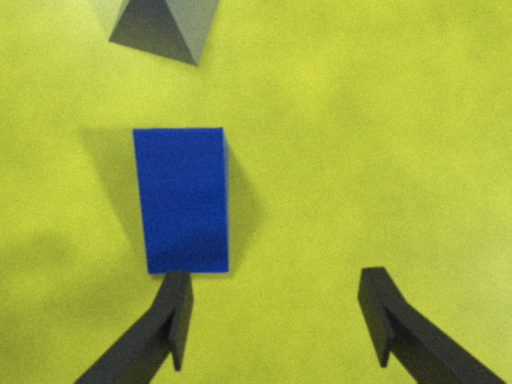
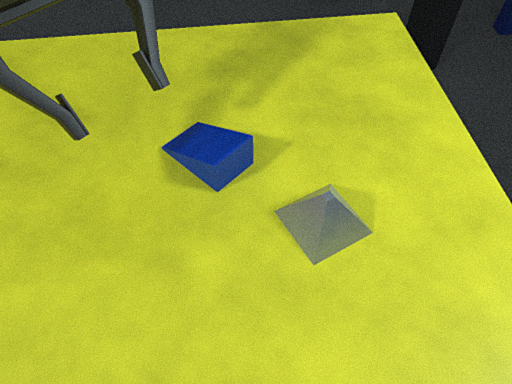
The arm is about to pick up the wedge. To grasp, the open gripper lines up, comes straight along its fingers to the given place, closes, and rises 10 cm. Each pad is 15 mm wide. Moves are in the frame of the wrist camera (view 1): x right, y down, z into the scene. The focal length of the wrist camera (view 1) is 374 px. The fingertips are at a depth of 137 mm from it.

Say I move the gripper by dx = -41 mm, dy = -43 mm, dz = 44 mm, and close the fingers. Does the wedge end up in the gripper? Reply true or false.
true

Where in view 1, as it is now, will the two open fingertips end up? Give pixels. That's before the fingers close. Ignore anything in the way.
(123, 174) and (249, 172)
